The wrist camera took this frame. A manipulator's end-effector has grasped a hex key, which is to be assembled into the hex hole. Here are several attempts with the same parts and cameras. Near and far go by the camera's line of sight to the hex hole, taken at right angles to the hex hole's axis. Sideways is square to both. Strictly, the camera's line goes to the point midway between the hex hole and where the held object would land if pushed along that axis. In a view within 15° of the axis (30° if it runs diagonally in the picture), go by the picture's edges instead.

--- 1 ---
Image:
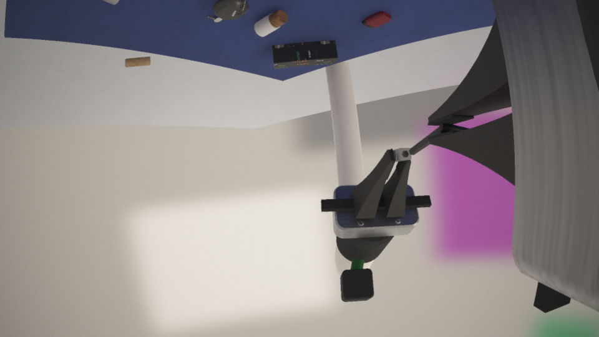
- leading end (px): (412, 151)
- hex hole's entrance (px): (405, 153)
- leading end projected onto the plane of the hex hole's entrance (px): (402, 153)
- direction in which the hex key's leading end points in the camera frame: [0.02, 0.18, 0.98]

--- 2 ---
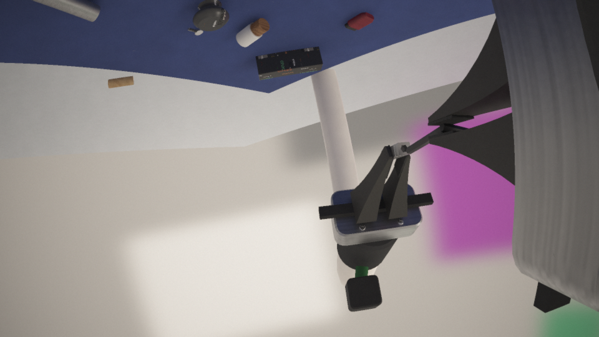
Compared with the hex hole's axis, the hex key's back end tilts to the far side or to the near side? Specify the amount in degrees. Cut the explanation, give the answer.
far side, 3°
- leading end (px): (408, 150)
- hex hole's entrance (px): (404, 148)
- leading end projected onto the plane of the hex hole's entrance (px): (404, 152)
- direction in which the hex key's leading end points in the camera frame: [-0.03, 0.16, 0.99]
